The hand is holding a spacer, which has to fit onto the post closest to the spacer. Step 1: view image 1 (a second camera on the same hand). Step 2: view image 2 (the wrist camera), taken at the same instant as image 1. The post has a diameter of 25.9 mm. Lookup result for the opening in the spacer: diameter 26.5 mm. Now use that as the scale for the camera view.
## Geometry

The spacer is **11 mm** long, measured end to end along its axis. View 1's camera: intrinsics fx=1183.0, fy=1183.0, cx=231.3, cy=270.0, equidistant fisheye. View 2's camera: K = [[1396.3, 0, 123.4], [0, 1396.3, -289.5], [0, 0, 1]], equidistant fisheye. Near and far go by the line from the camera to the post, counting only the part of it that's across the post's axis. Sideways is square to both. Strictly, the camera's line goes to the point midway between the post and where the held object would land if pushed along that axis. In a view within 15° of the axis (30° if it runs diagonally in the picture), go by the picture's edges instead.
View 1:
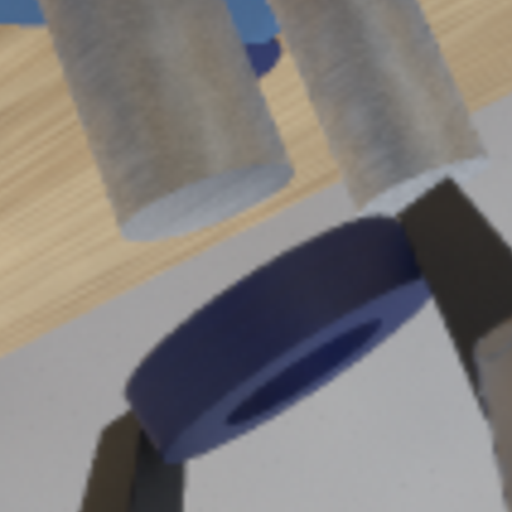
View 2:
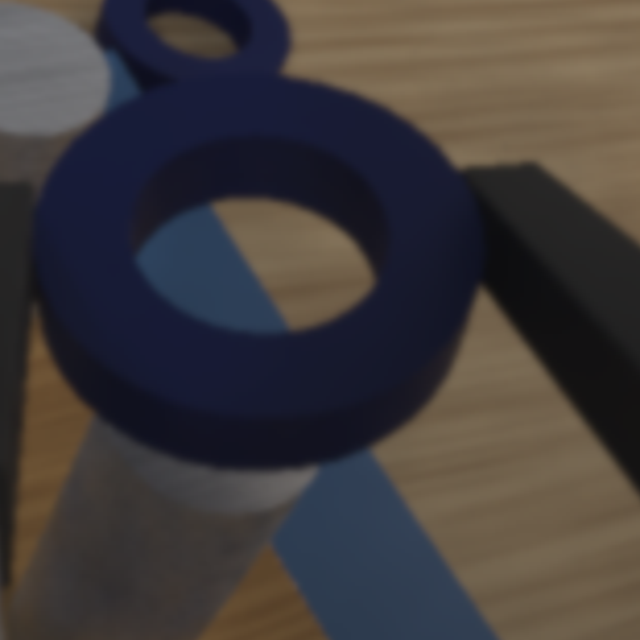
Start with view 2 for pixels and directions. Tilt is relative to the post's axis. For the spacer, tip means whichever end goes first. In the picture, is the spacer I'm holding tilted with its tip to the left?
No

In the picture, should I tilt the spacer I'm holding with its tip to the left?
Yes

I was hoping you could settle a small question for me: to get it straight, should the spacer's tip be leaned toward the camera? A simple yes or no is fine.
Yes

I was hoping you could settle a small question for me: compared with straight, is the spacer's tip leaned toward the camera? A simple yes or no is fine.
No

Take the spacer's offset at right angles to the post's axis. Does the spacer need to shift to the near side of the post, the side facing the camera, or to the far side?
near

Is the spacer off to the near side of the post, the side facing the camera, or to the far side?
far

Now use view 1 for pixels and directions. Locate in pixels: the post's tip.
x=208, y=203

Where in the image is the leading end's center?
x=261, y=310

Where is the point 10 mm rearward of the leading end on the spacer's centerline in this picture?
x=300, y=368

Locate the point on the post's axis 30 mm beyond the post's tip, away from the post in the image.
x=285, y=404

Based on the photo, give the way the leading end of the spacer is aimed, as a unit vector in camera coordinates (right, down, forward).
[-0.54, -0.81, 0.25]

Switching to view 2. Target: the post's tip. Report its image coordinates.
x=217, y=415

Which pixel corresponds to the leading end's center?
x=252, y=291

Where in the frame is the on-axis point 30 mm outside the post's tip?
x=301, y=255

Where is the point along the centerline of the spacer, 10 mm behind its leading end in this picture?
x=259, y=233

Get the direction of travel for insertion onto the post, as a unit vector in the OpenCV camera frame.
[-0.23, 0.86, 0.46]

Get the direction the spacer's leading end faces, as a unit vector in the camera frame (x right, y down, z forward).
[-0.01, 0.87, 0.49]

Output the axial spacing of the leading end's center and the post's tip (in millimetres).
16

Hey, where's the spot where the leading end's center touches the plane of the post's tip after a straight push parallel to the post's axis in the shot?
x=212, y=371

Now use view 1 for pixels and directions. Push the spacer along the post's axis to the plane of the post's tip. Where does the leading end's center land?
x=222, y=209
